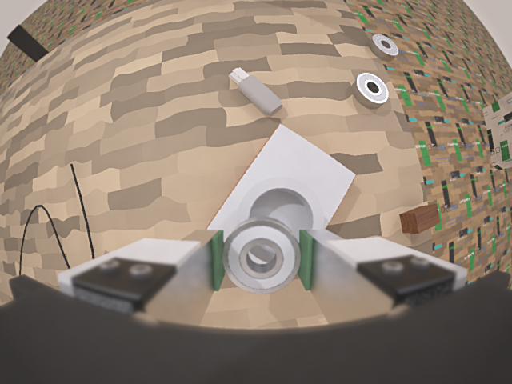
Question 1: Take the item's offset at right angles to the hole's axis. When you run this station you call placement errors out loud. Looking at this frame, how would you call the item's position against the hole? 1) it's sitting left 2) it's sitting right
1
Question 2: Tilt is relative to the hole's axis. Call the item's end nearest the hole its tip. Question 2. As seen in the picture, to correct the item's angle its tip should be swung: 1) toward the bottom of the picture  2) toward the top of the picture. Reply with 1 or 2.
1
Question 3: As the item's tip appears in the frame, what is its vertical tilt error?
Tip tilted up
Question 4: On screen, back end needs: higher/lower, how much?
Higher, 8°
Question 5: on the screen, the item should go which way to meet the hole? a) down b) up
b
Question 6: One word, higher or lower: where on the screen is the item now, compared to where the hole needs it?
lower
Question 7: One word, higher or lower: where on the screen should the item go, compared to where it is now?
higher
